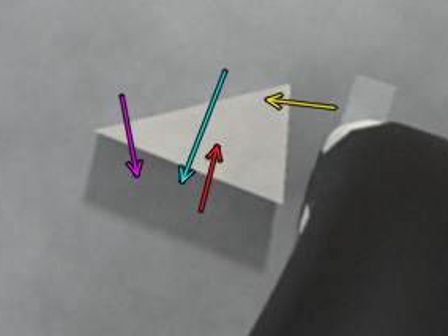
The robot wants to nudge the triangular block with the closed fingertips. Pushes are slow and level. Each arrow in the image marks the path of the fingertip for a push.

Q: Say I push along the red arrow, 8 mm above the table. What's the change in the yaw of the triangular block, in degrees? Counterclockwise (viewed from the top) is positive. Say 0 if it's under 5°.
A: 0
